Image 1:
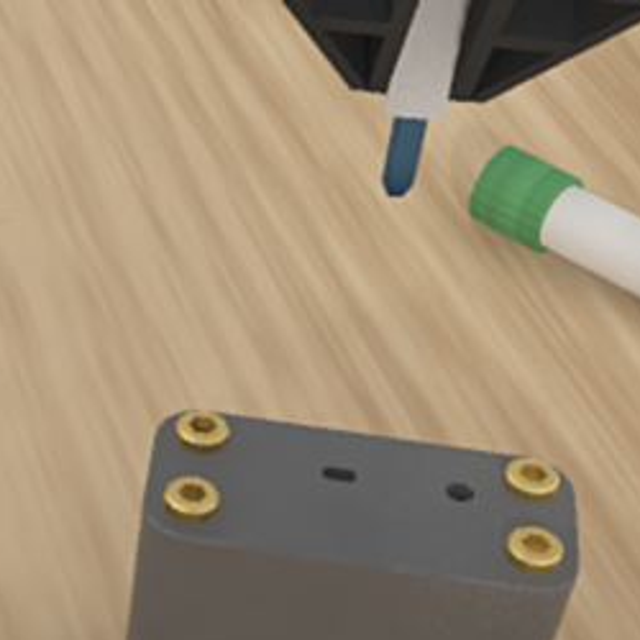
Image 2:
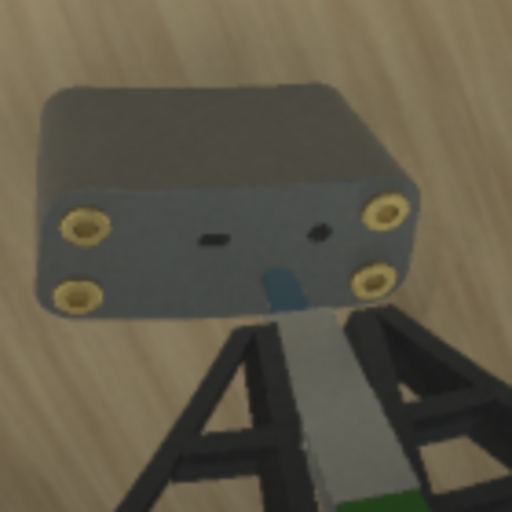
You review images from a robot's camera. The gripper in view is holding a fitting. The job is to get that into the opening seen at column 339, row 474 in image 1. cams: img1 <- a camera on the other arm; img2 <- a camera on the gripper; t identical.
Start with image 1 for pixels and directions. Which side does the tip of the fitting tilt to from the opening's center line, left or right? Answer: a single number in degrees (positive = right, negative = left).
0
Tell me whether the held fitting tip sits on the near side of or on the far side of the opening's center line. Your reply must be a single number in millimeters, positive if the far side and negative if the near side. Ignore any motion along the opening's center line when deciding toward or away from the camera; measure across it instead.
+13.1
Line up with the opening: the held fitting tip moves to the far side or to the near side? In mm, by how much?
near side, 13.1 mm
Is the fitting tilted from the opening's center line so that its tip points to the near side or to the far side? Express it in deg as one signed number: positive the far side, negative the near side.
+2
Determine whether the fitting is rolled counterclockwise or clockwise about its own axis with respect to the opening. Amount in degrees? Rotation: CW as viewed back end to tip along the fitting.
Can't tell exactly from this view: probably between 10 degrees clockwise and 19 degrees counterclockwise. A closer look or another angle would help.
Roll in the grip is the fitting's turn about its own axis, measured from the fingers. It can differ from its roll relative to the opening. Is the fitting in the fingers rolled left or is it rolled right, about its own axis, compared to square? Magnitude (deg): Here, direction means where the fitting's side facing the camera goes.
Hard to tell from this view: somewhere between 7 degrees left and 23 degrees right. I'd look again from closer, or from another side.
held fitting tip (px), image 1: (395, 194)
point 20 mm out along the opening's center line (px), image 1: (370, 336)
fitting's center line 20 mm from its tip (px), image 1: (429, 29)
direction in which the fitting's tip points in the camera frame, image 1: [-0.05, 0.68, 0.73]
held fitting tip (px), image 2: (275, 270)
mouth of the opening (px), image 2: (214, 240)
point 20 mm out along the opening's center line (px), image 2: (240, 315)
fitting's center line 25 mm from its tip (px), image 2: (331, 406)
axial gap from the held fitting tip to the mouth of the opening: 29.8 mm
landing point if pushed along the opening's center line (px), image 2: (227, 161)
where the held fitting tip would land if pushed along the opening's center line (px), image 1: (348, 405)
